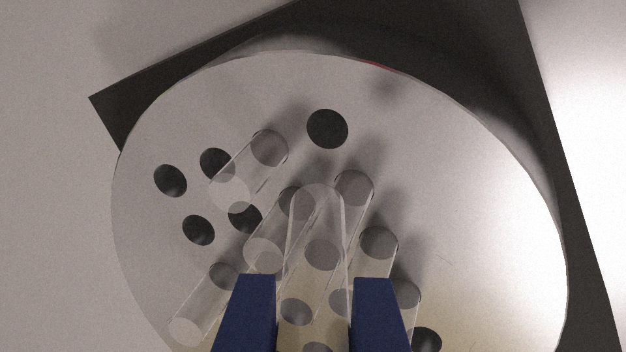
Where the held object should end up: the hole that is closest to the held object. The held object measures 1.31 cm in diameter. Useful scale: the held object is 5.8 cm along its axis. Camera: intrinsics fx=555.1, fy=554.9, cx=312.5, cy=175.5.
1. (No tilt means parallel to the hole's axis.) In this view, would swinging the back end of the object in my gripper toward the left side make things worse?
No
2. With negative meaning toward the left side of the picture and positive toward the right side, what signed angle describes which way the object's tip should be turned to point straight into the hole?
+16°
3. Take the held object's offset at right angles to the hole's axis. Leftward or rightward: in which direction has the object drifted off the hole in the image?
Rightward
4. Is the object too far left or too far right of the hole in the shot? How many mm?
Right, 10 mm
